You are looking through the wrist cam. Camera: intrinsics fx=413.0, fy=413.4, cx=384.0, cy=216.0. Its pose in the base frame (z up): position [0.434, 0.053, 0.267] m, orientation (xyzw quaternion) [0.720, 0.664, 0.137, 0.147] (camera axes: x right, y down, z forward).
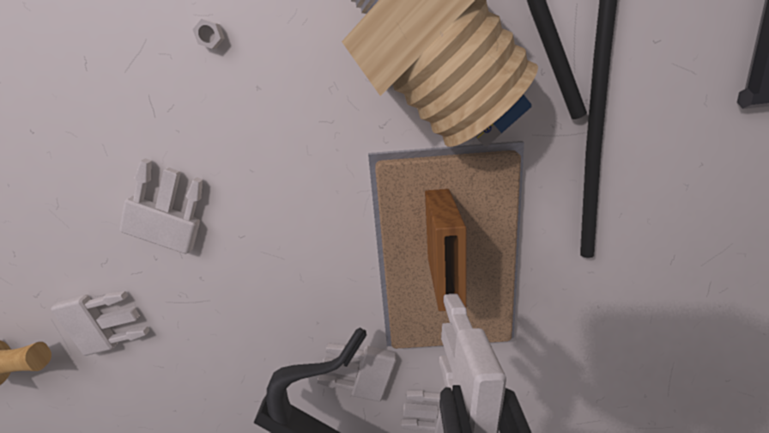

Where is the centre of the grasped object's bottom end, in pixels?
(448, 329)
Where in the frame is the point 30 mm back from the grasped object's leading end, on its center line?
(474, 403)
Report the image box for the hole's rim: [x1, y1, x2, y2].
[444, 234, 458, 305]
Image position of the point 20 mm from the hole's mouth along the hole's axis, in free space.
(460, 302)
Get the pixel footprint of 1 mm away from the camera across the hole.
2.3
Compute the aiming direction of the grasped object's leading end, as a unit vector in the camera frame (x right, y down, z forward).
[-0.08, -0.37, 0.93]
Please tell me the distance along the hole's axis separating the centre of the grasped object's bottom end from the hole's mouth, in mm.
26.7 mm
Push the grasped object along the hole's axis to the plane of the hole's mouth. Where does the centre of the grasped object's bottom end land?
(438, 284)
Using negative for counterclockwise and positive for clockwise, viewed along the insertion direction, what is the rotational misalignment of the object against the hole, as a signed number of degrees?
+5°
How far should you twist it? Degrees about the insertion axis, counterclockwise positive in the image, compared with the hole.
+5
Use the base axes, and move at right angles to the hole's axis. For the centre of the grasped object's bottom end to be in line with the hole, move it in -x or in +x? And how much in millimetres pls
-x, 5.4 mm
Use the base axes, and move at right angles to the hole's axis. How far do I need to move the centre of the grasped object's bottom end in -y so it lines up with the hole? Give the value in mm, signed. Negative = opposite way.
-5.2
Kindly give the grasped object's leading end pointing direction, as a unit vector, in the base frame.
[0.02, -0.08, -1.00]
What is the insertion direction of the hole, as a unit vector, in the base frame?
[0.00, 0.00, -1.00]
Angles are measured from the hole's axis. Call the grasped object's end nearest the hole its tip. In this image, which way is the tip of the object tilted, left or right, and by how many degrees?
Left, 5 degrees
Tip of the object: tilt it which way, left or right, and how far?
5° to the right
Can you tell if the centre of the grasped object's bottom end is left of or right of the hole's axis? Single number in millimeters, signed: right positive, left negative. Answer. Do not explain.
-6.2
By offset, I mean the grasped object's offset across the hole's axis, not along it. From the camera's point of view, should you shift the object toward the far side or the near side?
The near side
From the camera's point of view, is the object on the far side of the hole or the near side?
The far side
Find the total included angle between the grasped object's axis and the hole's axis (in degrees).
5 deg
